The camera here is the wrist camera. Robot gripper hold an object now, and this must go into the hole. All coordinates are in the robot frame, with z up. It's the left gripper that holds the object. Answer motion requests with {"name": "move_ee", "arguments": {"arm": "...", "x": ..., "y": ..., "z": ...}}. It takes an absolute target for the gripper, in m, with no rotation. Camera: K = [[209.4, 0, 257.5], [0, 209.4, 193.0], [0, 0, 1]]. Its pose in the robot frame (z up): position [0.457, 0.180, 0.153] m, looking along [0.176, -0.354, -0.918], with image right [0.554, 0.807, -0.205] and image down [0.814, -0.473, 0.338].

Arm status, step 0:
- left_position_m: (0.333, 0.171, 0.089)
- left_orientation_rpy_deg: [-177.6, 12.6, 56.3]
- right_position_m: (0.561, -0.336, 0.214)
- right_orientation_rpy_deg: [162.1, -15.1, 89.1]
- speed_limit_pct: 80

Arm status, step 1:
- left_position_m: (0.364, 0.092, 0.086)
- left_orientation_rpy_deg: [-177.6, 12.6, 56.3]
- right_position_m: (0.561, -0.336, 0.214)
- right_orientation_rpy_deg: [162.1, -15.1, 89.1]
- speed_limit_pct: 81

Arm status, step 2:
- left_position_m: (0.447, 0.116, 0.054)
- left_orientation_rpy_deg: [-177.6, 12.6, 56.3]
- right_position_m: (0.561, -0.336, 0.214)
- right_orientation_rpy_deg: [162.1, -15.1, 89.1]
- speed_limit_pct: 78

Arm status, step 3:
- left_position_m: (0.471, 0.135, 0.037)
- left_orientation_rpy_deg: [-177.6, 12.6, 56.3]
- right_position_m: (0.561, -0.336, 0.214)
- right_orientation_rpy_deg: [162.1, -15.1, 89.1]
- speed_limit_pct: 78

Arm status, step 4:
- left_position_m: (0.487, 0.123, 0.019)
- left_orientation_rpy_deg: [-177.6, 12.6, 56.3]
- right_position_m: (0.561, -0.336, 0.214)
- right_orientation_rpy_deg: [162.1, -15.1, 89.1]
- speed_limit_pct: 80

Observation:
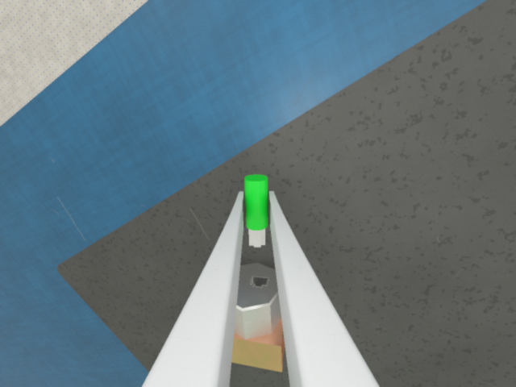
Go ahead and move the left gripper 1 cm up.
{"name": "move_ee", "arguments": {"arm": "left", "x": 0.487, "y": 0.123, "z": 0.029}}
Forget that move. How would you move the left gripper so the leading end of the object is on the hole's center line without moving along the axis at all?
{"name": "move_ee", "arguments": {"arm": "left", "x": 0.487, "y": 0.123, "z": 0.020}}
